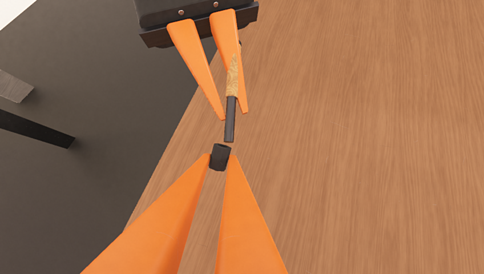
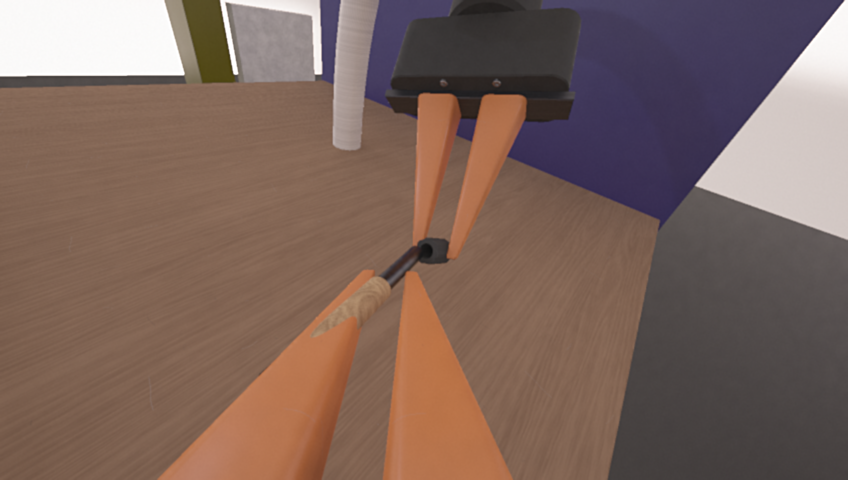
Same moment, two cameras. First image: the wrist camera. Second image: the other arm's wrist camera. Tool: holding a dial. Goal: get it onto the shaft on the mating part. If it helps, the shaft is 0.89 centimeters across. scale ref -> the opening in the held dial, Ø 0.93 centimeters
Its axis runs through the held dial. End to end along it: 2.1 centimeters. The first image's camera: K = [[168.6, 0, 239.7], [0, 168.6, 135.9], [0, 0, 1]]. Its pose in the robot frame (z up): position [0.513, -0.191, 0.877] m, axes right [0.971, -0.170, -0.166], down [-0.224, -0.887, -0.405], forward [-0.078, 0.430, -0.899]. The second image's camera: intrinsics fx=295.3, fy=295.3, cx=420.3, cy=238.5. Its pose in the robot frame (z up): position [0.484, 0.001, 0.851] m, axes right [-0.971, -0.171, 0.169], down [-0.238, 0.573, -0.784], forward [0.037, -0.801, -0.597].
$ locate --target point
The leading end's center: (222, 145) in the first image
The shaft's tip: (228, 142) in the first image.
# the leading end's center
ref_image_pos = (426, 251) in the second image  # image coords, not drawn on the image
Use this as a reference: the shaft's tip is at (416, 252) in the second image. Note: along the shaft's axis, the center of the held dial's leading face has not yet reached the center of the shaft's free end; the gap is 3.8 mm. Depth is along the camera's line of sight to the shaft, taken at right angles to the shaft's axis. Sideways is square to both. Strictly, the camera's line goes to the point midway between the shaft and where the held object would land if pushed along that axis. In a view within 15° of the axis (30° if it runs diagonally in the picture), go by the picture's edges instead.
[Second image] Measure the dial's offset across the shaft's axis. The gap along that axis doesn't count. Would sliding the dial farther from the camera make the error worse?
No
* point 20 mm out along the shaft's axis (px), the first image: (227, 164)
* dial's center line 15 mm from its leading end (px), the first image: (218, 162)
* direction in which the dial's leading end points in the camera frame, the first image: [0.27, -0.95, -0.12]
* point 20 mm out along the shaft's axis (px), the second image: (428, 241)
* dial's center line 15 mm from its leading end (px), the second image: (438, 251)
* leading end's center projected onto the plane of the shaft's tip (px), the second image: (423, 253)
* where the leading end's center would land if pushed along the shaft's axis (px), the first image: (223, 141)
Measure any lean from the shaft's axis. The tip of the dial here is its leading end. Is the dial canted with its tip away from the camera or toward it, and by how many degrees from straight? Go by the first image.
Tip toward the camera, 20°
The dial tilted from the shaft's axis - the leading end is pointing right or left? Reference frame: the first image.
right
